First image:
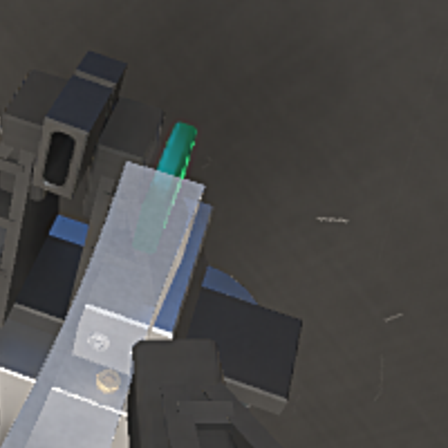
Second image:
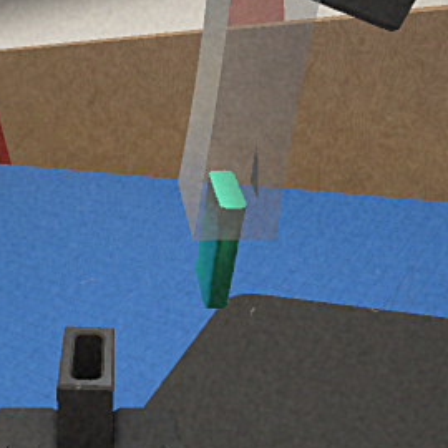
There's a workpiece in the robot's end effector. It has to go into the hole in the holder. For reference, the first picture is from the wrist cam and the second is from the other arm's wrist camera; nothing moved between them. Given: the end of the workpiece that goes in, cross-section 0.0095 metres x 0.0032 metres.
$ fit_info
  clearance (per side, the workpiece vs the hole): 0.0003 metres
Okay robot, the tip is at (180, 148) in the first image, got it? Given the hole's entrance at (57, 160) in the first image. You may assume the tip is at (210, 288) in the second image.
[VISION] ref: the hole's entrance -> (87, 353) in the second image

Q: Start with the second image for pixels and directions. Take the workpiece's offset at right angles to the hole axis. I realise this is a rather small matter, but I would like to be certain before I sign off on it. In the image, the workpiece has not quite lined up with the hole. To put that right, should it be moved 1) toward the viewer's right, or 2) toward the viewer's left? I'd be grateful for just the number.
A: 2

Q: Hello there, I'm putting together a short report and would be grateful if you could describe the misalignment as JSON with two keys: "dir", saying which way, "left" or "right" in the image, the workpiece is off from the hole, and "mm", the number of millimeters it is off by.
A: {"dir": "right", "mm": 16}

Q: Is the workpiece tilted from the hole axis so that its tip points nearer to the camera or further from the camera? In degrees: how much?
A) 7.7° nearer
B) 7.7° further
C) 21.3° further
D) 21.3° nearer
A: B

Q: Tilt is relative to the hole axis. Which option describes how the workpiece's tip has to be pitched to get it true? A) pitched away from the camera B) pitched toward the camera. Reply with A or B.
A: B

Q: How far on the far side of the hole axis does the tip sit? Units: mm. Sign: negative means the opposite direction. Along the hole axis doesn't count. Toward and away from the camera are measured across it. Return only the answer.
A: +13

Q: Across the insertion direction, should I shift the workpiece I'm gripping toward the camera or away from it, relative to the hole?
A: I should shift it toward the camera.

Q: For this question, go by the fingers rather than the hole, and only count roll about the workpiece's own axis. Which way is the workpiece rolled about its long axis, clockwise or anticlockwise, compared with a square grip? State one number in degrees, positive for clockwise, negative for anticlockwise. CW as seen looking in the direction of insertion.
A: +5.8

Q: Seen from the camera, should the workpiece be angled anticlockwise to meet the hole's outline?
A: No

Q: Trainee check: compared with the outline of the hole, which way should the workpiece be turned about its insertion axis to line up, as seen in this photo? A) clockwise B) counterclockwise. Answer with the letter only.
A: A
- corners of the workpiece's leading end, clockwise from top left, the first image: (176, 120), (198, 127), (184, 174), (163, 168)
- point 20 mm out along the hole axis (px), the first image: (11, 239)
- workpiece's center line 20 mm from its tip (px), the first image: (140, 249)
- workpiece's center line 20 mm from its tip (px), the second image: (231, 160)
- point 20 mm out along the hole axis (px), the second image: (89, 212)
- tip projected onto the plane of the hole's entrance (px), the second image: (207, 308)
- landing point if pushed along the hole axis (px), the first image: (185, 135)

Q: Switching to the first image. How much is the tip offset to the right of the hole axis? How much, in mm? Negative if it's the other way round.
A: +15

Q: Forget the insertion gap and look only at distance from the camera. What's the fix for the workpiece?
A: Move it away from the camera.

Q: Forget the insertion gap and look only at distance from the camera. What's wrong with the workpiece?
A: Too close to the camera.
